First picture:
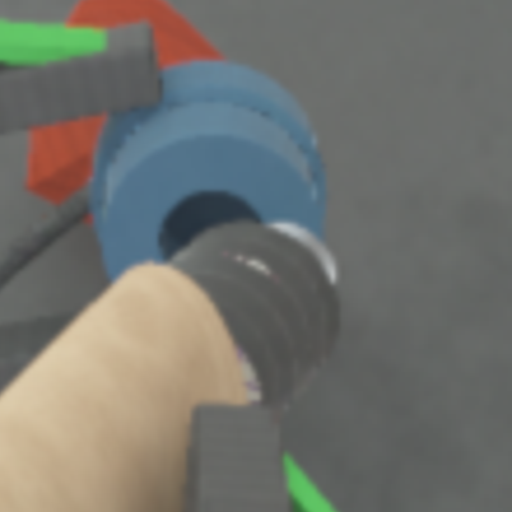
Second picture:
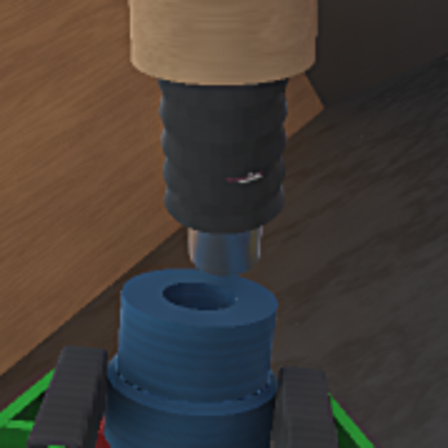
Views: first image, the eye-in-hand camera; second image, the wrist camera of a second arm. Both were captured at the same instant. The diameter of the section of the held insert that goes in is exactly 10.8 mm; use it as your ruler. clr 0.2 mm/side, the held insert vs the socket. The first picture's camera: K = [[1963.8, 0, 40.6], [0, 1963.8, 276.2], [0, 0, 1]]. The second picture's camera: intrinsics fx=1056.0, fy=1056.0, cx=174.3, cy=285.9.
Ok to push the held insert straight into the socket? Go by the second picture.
No. Swing the held insert's back end 5.1° to the right and 20.5° away from the viewer, pivoting on its leading end. Shift the held insert 3.2 mm to the left and 7.0 mm toward the viewer. Then push it straight in.
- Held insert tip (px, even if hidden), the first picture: (285, 272)
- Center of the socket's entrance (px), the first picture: (212, 240)
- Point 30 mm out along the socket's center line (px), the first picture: (222, 357)
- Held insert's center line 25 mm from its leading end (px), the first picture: (204, 359)
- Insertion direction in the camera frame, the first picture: [0.05, -0.37, 0.93]
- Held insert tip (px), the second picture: (224, 254)
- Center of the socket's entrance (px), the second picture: (199, 295)
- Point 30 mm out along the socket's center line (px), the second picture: (218, 93)
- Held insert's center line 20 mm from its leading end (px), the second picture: (223, 143)
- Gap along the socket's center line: 4.4 mm
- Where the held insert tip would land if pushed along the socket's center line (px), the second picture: (222, 281)
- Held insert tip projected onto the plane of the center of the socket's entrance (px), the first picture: (282, 256)
